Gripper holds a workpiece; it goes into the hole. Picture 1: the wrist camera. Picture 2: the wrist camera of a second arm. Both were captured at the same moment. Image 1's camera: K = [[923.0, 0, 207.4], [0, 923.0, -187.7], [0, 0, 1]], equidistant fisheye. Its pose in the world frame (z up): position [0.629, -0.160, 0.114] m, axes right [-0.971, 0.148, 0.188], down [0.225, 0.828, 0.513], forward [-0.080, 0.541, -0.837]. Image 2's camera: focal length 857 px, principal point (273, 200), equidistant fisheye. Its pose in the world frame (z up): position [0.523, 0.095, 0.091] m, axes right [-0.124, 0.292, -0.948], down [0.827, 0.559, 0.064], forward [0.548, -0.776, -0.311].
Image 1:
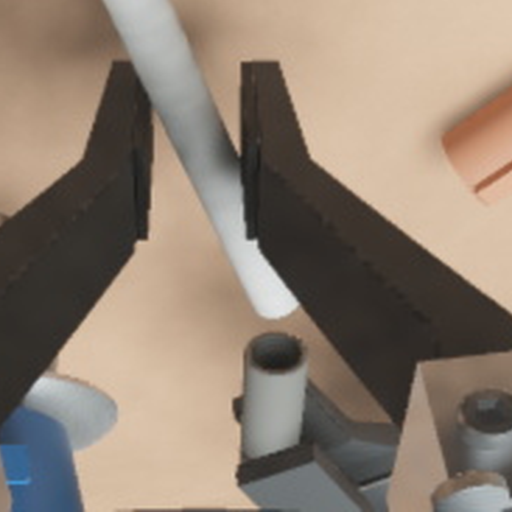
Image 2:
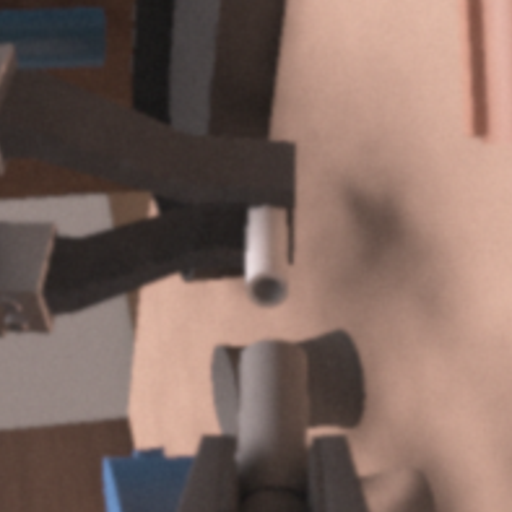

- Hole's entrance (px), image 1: (276, 352)
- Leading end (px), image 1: (277, 299)
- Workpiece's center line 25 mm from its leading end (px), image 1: (226, 194)
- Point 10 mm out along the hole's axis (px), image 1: (279, 315)
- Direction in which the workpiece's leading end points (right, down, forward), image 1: [0.34, 0.90, 0.27]
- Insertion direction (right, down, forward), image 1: [0.00, 0.96, 0.27]
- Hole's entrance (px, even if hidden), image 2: (273, 356)
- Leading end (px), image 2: (267, 290)
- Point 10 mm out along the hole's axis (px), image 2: (273, 310)
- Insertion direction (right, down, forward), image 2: [0.00, 0.71, -0.71]
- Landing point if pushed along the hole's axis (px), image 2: (267, 357)
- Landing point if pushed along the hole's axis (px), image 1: (273, 357)

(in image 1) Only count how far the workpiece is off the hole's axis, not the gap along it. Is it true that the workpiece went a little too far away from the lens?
No

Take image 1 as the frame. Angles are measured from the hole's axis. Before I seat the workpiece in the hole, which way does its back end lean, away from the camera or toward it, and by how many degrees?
Toward the camera, by 3 degrees.

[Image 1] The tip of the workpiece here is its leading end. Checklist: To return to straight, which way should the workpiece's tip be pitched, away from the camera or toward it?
The tip should be pitched 3° toward the camera.

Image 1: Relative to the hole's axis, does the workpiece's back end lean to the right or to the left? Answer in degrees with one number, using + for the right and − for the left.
-20
